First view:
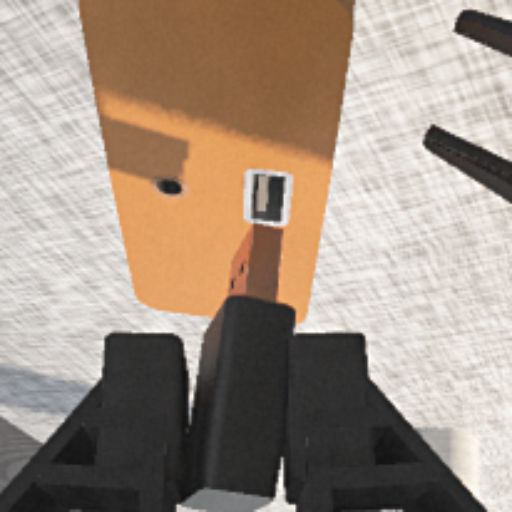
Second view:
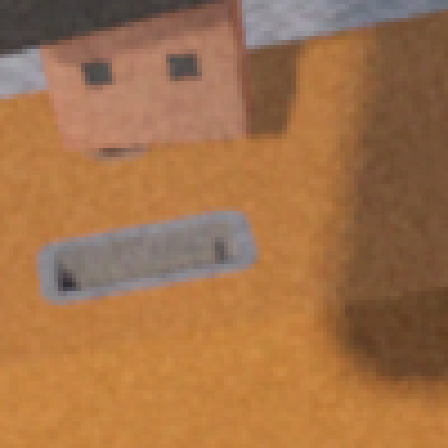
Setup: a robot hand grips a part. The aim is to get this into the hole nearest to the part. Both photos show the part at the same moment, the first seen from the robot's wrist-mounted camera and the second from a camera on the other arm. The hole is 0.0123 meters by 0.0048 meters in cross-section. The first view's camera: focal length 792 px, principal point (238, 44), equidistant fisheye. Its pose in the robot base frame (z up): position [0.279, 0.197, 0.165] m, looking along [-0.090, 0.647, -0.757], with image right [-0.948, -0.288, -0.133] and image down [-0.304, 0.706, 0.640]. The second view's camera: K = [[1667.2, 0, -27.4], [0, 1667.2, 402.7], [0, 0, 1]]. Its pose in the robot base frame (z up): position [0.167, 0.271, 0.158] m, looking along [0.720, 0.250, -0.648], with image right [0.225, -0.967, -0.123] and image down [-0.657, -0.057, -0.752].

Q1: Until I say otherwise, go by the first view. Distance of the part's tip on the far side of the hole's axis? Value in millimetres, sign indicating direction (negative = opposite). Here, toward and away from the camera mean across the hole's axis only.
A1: -2.1
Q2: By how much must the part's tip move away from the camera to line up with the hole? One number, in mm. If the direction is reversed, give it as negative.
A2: 2.1
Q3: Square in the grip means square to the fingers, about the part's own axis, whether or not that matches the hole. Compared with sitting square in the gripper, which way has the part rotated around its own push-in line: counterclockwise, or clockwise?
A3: It has rotated clockwise, by 14 degrees.
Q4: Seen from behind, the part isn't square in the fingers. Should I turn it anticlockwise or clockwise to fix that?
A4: anticlockwise
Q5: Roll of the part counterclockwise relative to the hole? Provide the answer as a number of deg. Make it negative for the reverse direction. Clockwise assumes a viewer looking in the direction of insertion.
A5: -14
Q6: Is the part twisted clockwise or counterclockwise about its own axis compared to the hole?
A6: clockwise
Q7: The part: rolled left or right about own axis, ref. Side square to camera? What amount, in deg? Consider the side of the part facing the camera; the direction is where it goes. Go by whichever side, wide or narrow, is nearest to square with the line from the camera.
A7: 12 deg right
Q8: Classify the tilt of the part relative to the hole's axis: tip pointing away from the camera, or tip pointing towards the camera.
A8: towards
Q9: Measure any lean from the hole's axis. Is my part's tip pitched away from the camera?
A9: No.
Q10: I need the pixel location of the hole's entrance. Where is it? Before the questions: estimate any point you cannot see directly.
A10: (267, 198)
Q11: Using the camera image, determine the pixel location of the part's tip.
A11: (257, 244)
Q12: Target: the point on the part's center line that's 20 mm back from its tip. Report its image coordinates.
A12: (241, 376)
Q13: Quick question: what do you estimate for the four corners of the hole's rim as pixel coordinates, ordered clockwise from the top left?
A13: (252, 172), (285, 176), (281, 222), (250, 219)
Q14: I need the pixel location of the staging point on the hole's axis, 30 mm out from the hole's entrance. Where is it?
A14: (241, 383)
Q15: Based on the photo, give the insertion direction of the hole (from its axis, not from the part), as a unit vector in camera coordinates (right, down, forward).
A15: [0.13, -0.69, 0.71]
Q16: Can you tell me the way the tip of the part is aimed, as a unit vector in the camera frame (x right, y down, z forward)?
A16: [0.11, -0.71, 0.69]
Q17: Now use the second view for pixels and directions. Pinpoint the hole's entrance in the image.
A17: (145, 256)
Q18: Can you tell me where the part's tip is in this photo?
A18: (158, 126)
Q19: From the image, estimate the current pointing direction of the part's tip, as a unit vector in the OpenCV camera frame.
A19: [0.22, 0.72, 0.66]
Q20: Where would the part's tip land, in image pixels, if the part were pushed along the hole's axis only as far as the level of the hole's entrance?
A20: (175, 246)
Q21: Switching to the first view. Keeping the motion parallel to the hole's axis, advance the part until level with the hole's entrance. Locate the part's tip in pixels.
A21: (264, 190)
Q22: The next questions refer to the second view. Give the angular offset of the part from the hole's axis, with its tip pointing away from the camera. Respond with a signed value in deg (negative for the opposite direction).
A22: 1
